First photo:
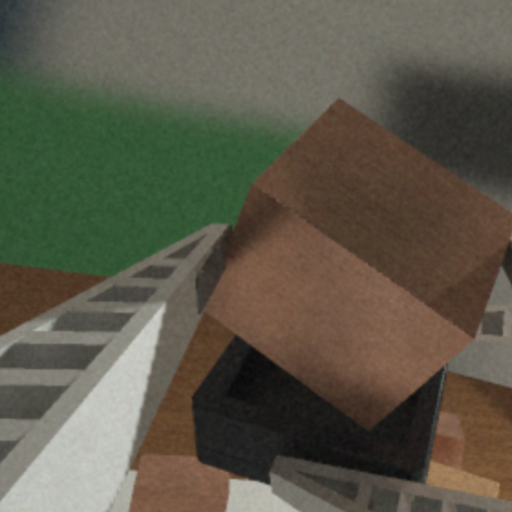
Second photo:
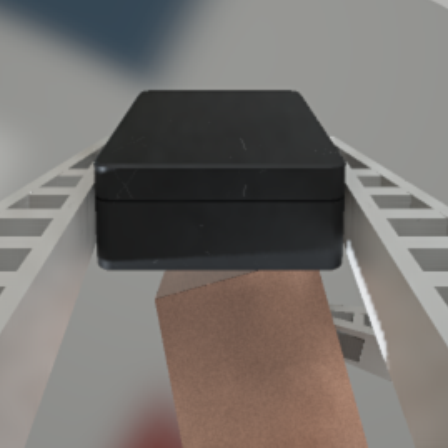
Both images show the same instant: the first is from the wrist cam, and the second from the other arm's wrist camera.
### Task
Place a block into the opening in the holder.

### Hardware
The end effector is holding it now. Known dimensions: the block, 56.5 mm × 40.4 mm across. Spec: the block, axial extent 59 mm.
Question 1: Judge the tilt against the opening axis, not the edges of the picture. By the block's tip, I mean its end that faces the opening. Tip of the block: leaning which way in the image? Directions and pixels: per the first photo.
Left
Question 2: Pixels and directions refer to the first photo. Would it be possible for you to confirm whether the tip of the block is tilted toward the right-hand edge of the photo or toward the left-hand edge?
It is tilted toward the left-hand edge.
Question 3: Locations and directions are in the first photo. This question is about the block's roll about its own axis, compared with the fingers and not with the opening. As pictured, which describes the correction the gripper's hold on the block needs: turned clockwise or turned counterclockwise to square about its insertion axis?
It needs to be turned counterclockwise.
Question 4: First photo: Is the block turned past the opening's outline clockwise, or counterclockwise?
clockwise
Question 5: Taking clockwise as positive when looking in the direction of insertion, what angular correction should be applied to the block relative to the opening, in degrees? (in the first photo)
-7°
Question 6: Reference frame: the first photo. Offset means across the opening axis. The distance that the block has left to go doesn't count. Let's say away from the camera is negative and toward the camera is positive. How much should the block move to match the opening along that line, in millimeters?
-1 mm
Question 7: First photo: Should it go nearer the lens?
No
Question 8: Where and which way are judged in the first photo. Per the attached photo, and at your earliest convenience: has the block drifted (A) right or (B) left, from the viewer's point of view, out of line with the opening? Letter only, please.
B
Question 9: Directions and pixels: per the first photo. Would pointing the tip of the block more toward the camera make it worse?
No
